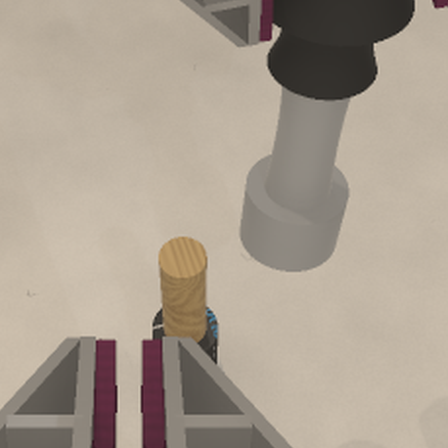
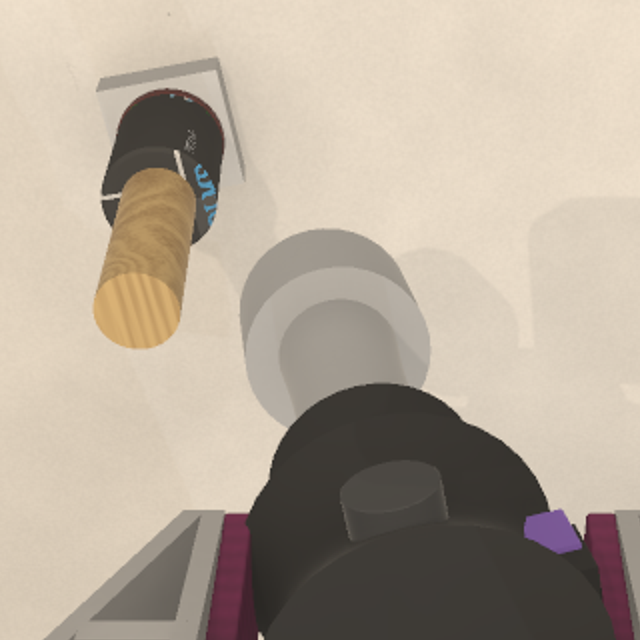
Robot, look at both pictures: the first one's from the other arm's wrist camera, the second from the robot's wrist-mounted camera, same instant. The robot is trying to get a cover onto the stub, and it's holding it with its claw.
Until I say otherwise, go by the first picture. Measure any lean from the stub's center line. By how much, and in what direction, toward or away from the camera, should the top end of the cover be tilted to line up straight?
8.8° toward the camera
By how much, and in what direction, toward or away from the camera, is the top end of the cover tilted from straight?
8.8° away from the camera
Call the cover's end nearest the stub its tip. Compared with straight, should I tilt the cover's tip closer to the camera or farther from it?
Farther from the camera.
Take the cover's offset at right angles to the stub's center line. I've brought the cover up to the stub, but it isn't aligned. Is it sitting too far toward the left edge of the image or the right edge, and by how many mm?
The right edge, 24 mm
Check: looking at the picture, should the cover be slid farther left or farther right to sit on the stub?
Farther left
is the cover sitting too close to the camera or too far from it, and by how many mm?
too far from the camera, 6 mm
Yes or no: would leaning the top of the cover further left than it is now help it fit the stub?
yes
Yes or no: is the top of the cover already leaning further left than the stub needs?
no
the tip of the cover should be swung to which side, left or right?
right
